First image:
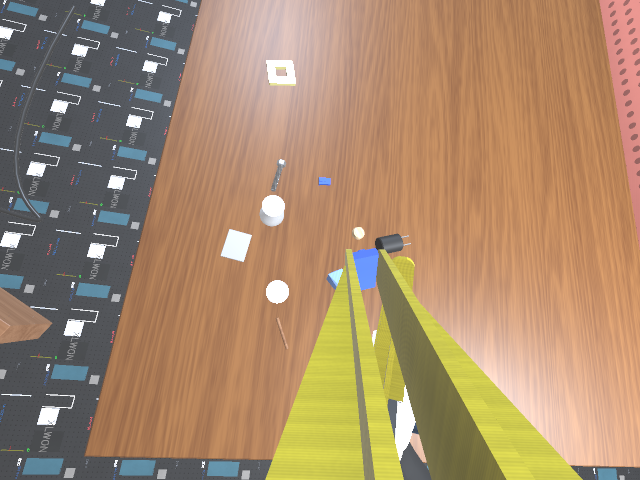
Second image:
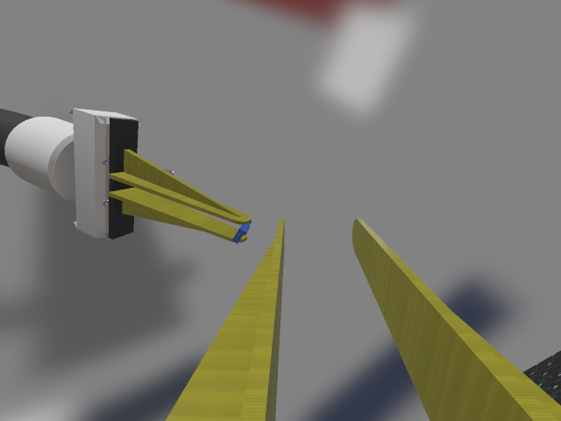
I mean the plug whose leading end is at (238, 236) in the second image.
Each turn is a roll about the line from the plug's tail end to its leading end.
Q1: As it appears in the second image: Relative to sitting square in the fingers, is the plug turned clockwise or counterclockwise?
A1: Clockwise
